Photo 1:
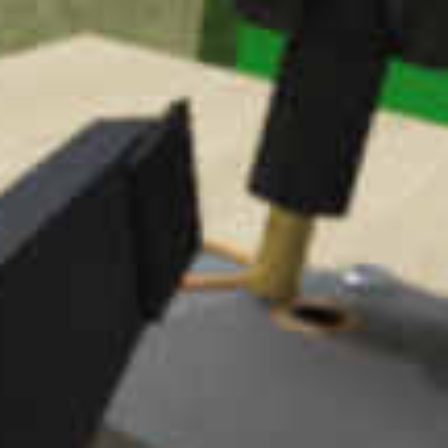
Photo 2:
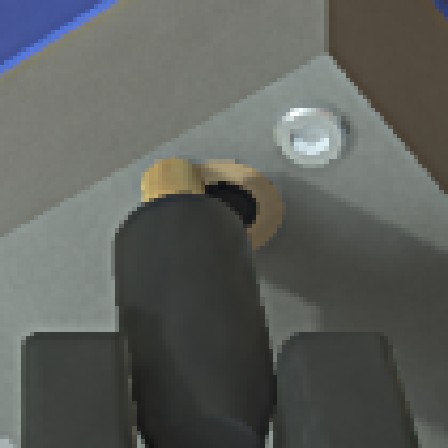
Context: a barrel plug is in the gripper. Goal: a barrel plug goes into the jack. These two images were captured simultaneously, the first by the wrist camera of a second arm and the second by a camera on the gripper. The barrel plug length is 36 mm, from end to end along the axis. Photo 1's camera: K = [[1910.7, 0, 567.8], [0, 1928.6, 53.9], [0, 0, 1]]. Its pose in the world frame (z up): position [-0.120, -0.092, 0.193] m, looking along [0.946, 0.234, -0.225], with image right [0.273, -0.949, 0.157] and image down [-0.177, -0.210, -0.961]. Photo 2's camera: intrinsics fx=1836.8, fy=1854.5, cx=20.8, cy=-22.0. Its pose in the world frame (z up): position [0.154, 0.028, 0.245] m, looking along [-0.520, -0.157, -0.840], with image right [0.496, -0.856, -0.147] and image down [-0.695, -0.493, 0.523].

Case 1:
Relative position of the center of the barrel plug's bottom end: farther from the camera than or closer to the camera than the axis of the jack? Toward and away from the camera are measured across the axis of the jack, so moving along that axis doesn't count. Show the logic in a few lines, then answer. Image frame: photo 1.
Photo 1: tip at (270, 299), jack at (317, 316)
Photo 2: tip at (171, 179), jack at (224, 207)
Let g be the gap along the axis, d the offset away from photo 1's camera, and s the offset to the right in photo 1
s ≈ -5.2 mm
In photo 1 it looks 1.2 mm out along the axis: 0.93 g + 0.37 d = 1.2
In photo 2 it looks -2.0 mm out along the axis: 0.63 g - 0.77 d + 0.11 s = -2.0
Solving: g = 0.4 mm, d = 2.2 mm
So: Farther

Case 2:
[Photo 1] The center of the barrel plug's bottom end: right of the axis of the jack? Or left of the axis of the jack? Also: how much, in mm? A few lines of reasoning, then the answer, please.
Tip at (270, 299), jack at (317, 316)
Gap along the axis ≈ 0.5 mm
Pushed straight in, it lands at (270, 303)
Its miss has a component of 48.5 px left
Scale that way ≈ 9.27 px/mm
Offset = 48.5 / 9.27 = 5.2 mm
So: 5.2 mm left

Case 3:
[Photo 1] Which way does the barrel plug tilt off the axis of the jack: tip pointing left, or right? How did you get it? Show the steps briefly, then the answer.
Tip at (270, 299)
30 mm back along its center line: (342, 32)
If it were straight, that would be at (305, 31)
The difference has a component of 36.7 px right
At about 9.46 px/mm, that's 36.7 / 9.46 = 3.9 mm
Its tail end leans asin(3.9 / 30) = 7° that way, so its tip points left
So: Left

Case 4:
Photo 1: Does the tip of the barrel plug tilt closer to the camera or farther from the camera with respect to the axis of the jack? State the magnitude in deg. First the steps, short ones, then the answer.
If it were straight, the barrel plug would be seen about 69° from end-on
It's seen about 76° from end-on
Its tail end leans 76 - 69 = 7° farther from the camera, so its tip points closer to the camera
So: 7 degrees closer
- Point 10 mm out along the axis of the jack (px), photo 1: (329, 228)
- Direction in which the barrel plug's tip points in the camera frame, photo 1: [-0.27, 0.96, 0.09]
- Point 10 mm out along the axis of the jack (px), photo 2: (218, 282)
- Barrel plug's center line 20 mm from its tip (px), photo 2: (190, 317)
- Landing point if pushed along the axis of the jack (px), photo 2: (172, 176)

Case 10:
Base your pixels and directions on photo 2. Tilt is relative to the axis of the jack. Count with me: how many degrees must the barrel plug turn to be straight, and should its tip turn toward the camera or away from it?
6 degrees, toward the camera.

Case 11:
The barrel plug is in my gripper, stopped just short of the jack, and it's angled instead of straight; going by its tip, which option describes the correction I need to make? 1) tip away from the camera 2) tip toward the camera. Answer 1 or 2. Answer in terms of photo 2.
2

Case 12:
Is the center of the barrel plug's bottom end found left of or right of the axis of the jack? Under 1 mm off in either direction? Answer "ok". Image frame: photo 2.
Left
